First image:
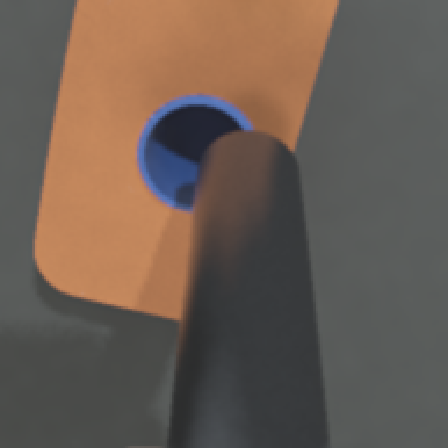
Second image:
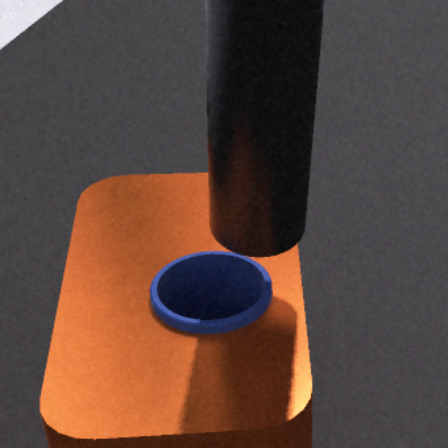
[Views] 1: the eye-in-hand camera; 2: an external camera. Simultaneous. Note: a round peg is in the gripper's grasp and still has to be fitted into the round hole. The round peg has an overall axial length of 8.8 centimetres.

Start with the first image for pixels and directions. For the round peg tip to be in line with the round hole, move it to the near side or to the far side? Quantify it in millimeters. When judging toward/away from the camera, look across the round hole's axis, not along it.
1.5 mm to the far side

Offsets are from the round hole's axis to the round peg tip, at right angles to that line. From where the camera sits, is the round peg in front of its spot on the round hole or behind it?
in front

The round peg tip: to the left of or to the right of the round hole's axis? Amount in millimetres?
11.6 mm right

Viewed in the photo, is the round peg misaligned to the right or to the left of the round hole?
Right

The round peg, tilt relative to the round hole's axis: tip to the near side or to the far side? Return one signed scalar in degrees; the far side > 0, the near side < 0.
-11
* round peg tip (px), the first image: (248, 176)
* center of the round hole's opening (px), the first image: (197, 156)
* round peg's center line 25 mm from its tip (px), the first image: (248, 241)
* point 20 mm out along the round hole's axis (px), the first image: (191, 183)
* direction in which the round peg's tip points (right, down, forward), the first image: [0.01, -0.65, 0.76]
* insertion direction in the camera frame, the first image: [0.01, -0.50, 0.87]
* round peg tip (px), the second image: (257, 222)
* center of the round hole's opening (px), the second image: (211, 285)
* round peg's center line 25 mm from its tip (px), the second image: (260, 137)
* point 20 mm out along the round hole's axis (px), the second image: (205, 214)
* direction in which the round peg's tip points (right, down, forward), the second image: [-0.12, 0.64, 0.76]
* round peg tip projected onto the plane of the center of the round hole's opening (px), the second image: (259, 275)
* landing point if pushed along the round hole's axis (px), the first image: (248, 156)
